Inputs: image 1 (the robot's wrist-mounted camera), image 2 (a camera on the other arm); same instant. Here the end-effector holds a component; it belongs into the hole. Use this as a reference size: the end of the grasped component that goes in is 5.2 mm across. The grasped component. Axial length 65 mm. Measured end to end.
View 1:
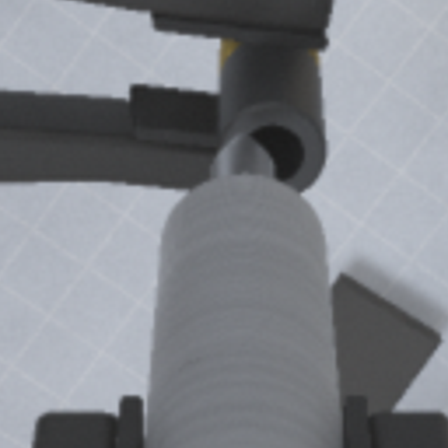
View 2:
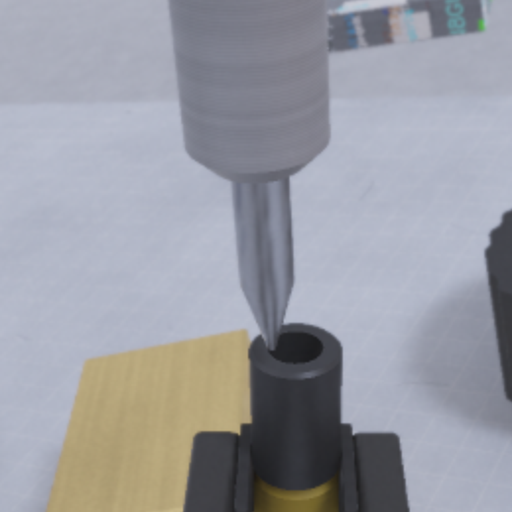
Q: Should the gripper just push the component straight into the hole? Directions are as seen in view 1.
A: No. Swing the component's back end 2° away from the camera, pivoting on its tip. Shift the component 2 mm right and 3 mm away from the camera. Then slide it straight in.
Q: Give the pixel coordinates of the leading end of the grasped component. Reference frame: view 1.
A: [243, 135]
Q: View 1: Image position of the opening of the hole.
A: [272, 154]
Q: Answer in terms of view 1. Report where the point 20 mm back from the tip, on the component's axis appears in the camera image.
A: [243, 239]
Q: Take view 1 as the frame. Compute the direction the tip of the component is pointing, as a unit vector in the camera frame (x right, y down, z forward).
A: [0.00, -0.46, 0.89]
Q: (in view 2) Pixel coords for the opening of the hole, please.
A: [295, 347]
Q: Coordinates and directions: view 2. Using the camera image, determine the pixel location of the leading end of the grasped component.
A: [271, 348]
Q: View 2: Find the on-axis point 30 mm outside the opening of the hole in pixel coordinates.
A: [294, 53]
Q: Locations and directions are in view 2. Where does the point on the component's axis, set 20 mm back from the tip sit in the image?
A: [258, 158]
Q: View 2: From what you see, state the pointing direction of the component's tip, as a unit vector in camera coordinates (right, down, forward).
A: [0.05, 0.79, 0.61]
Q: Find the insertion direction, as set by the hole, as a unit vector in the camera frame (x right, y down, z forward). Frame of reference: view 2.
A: [0.01, 0.80, 0.60]
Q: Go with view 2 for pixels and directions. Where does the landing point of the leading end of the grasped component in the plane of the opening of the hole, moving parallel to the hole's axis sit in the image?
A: [272, 364]
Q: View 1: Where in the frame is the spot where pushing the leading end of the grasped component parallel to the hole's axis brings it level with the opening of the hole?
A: [243, 125]
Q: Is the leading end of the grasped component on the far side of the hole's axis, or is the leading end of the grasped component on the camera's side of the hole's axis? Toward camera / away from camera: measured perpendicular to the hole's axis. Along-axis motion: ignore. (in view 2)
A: Camera's side
